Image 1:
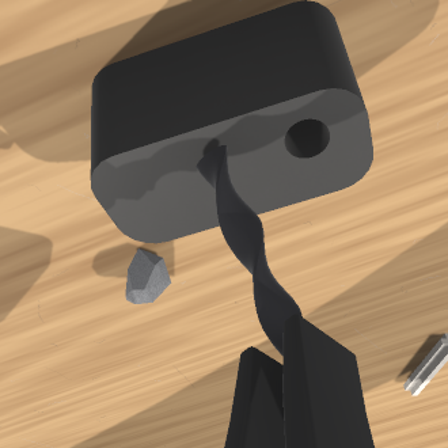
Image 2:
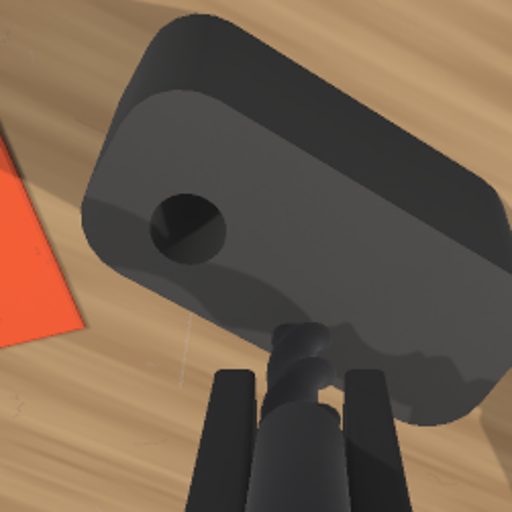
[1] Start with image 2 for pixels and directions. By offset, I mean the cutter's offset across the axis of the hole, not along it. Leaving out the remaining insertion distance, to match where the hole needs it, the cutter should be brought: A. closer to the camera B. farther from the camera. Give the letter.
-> A
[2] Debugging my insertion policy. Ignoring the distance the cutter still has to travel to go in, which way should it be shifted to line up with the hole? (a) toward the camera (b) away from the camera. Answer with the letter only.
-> a
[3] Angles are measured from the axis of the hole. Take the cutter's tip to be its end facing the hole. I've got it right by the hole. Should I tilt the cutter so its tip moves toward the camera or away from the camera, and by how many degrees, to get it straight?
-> Tip toward the camera, 19°
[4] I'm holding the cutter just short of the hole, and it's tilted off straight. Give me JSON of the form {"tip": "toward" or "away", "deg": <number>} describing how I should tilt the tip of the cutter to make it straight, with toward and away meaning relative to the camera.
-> {"tip": "toward", "deg": 19}
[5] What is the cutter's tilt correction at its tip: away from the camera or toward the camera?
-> The tip needs 19° toward the camera.
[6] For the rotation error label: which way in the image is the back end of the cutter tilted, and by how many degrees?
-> Left, 2°
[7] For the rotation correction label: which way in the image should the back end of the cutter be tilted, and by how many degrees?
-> Right, 2°
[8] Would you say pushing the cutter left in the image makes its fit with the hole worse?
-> No
